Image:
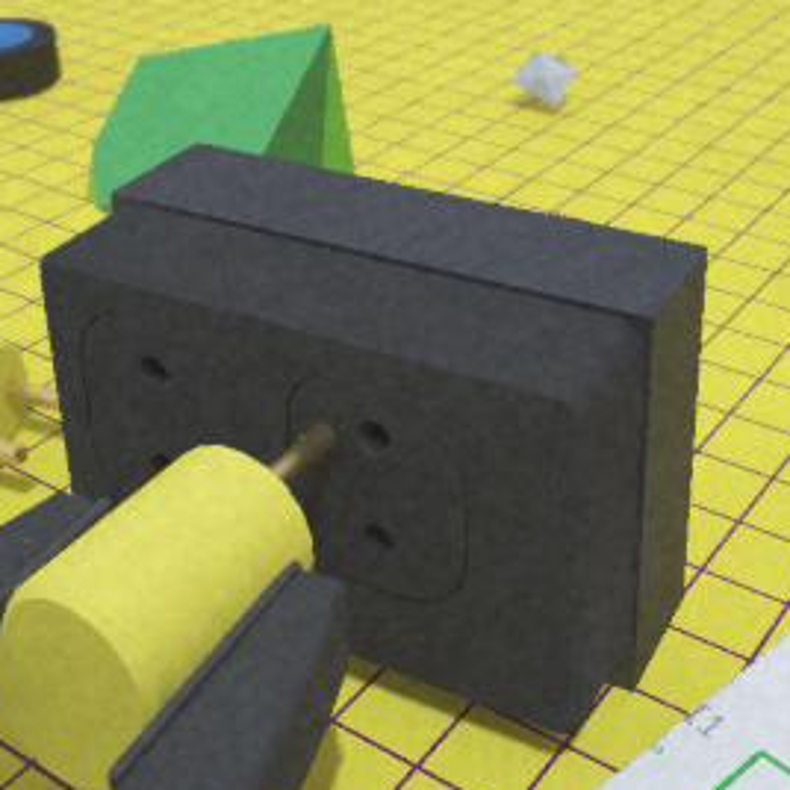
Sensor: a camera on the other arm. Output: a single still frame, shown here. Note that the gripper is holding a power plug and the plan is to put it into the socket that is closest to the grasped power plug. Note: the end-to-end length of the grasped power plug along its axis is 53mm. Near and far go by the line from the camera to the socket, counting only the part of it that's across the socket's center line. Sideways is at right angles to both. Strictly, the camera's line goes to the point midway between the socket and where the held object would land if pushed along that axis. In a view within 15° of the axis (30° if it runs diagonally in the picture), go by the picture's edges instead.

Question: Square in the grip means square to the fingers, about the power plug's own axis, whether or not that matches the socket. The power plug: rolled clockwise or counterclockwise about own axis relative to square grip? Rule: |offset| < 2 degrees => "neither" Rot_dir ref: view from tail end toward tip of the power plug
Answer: Clockwise
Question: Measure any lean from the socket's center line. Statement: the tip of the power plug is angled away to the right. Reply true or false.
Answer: true
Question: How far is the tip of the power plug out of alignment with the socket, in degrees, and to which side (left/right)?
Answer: 2 degrees, right
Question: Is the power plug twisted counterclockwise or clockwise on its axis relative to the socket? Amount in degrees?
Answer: Clockwise, 25 degrees
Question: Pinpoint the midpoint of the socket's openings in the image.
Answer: (374, 490)
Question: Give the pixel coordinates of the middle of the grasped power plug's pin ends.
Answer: (307, 473)
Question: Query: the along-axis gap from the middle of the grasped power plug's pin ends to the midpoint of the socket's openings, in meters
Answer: 0.0014 m
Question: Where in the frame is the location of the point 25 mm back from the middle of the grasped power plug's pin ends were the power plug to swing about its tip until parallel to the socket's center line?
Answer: (212, 568)
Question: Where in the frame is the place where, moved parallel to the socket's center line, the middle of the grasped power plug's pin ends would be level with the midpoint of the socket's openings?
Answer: (312, 468)
